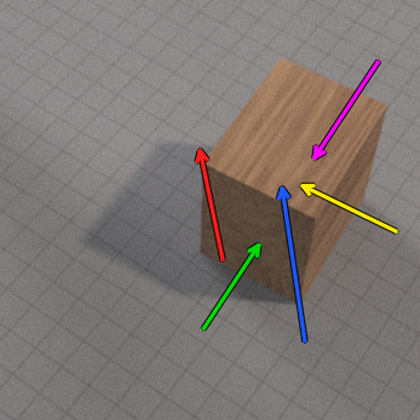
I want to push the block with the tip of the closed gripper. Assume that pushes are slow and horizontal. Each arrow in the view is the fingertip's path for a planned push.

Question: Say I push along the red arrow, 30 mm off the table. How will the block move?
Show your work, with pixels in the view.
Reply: The push goes from [222, 259] to [200, 150].
In the view, it goes mostly up.
The center of mass is at [290, 182]. Projected to the push's height, it's at [292, 167].
The push's line passes left of the center of mass.
Pushing up, left of the center of mass, turns it clockwise.
Answer: It slides, and turns clockwise by about 40° (seen from above).
